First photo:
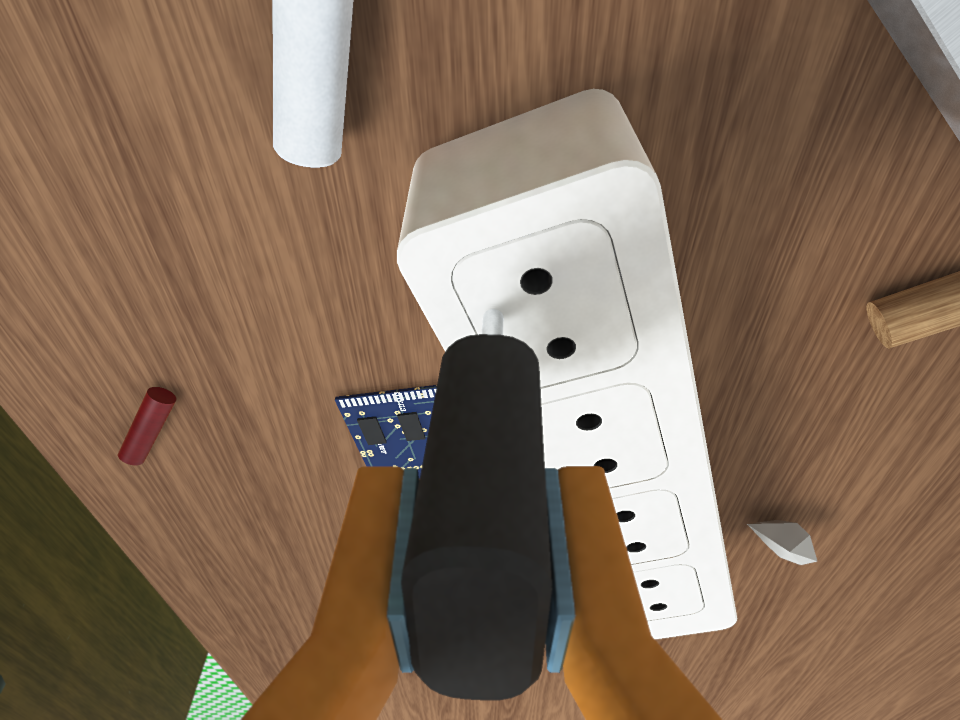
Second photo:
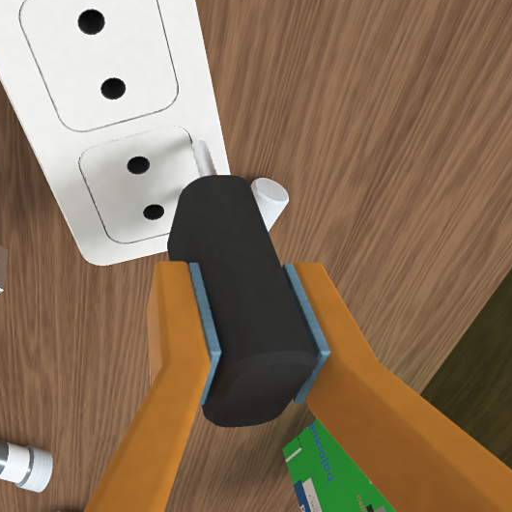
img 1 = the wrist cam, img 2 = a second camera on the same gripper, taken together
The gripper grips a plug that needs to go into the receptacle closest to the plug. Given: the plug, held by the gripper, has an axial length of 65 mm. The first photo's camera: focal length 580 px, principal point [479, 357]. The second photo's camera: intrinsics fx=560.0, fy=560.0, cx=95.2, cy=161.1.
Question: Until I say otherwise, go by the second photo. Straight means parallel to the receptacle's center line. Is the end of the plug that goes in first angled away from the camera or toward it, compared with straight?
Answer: toward
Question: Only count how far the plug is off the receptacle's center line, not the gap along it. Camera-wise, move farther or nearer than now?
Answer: Farther
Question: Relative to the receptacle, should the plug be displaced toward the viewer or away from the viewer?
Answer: Away from the viewer
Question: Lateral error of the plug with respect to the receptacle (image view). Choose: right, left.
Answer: Right
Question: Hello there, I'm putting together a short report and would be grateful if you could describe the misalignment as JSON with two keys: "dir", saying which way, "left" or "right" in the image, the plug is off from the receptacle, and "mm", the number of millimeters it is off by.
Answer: {"dir": "right", "mm": 14.1}
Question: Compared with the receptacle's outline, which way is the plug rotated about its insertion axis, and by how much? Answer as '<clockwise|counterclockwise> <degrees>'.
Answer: clockwise 20
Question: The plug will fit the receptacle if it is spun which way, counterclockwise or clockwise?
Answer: counterclockwise
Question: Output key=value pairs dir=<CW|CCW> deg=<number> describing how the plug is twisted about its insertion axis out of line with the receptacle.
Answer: dir=CW deg=20
